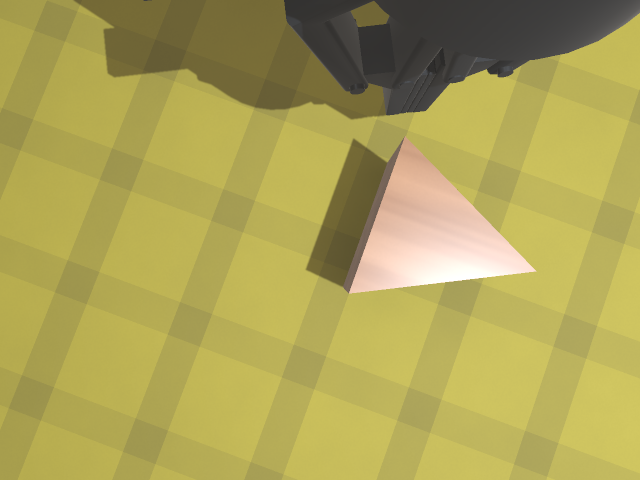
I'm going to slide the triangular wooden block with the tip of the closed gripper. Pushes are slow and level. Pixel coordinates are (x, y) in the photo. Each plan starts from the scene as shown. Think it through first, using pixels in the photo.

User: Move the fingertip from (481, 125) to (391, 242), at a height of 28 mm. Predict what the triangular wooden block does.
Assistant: Center of mass: (417, 236)
Looking along the push, its line passes 7 mm right of the center of mass.
Pushing on the right turns it counterclockwise.
Answer: It slides, and turns counterclockwise by about 55° (seen from above).

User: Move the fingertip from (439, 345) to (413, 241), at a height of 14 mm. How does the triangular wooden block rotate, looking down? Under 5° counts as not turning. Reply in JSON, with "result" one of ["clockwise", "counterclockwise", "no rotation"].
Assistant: Center of mass: (417, 236)
The line of the push goes through the center of mass.
That leaves almost no lever to turn it.
Answer: {"result": "no rotation"}

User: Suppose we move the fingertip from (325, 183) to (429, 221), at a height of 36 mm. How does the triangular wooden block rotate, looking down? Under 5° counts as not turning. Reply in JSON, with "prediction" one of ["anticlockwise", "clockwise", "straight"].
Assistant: Center of mass: (417, 236)
Looking along the push, its line passes 5 mm left of the center of mass.
Pushing on the left turns it clockwise.
Answer: {"prediction": "clockwise"}

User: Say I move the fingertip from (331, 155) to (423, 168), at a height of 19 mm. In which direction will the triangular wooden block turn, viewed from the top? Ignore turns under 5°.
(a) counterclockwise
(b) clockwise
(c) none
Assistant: Center of mass: (417, 236)
Looking along the push, its line passes 29 mm left of the center of mass.
Pushing on the left turns it clockwise.
Answer: b

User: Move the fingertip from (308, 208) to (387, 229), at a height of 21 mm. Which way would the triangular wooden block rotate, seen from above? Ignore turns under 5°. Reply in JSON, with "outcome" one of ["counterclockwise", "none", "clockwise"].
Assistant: Center of mass: (417, 236)
The line of the push goes through the center of mass.
That leaves almost no lever to turn it.
Answer: {"outcome": "none"}
